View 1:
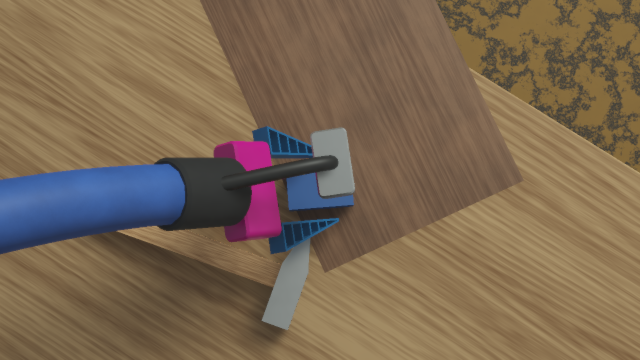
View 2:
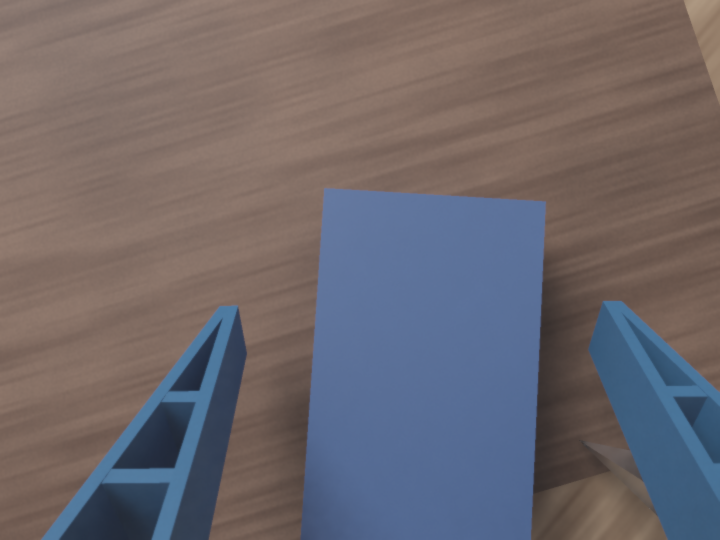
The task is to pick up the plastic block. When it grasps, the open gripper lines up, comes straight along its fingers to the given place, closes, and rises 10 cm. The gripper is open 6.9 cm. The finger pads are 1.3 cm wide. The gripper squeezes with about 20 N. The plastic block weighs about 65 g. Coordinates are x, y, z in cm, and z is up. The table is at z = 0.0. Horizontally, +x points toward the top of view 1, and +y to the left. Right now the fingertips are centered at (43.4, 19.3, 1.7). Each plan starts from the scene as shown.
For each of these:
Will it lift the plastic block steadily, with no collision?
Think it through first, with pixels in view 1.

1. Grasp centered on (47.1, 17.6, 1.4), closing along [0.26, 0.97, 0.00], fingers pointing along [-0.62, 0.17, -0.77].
Open fingertips: (314, 146) and (375, 162)
Their height above the table: 1.4 cm
Way in: clear.
Between the pads: nothing. They close 1.4 cm short of it.
Answer: No

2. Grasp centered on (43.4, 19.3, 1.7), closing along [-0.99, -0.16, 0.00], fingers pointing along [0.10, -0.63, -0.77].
Open fingertips: (324, 156) and (334, 218)
Their height above the table: 1.7 cm
Way in: clear.
The fingers overlap it by 1.6 cm from their tips.
Width at the pads: 4.1 cm
Once gripped, the pads press on it about 5° from head-on.
Weight: about 65 g
Center of mass: (319, 189)
The pads can hold that.
Answer: Yes

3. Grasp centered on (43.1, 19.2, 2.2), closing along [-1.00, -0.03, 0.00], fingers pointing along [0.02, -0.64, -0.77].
Open fingertips: (329, 158) and (331, 221)
Their height above the table: 2.2 cm
Way in: clear.
The fingers overlap it by 0.9 cm from their tips.
Width at the pads: 4.0 cm
Once gripped, the pads press on it head-on.
Weight: about 65 g
Center of mass: (319, 189)
The pads can hold that.
Answer: Yes
